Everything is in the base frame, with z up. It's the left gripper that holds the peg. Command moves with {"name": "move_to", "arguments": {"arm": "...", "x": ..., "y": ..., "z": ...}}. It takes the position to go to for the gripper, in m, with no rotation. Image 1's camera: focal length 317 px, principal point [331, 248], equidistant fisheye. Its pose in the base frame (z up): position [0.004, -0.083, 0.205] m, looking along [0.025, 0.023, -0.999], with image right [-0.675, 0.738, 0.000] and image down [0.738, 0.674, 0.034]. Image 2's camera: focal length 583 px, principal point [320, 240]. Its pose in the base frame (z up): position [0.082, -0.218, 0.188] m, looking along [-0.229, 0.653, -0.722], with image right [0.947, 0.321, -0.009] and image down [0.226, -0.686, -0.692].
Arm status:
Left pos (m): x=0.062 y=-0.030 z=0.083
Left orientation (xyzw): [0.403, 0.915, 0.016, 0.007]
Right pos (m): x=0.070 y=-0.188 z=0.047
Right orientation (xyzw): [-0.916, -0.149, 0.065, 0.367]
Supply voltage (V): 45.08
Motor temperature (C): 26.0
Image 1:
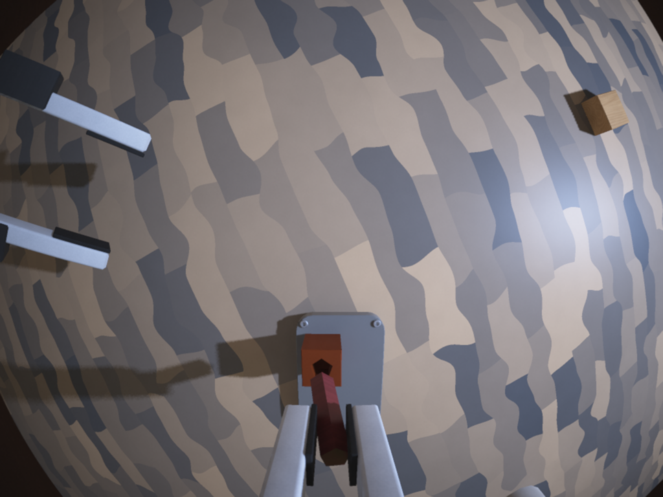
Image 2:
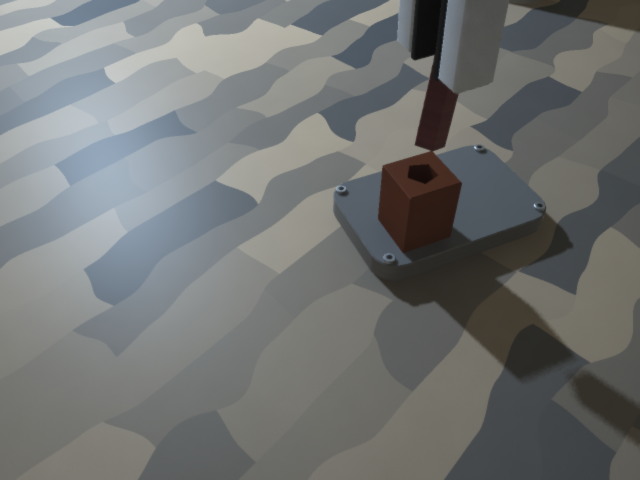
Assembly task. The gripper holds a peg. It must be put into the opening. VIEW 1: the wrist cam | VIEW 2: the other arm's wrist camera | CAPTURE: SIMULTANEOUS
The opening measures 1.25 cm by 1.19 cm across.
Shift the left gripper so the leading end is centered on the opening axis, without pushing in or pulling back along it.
{"name": "move_to", "arguments": {"arm": "left", "x": 0.061, "y": -0.031, "z": 0.083}}
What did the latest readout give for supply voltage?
45.08 V
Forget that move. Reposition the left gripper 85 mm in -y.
{"name": "move_to", "arguments": {"arm": "left", "x": 0.062, "y": -0.115, "z": 0.083}}
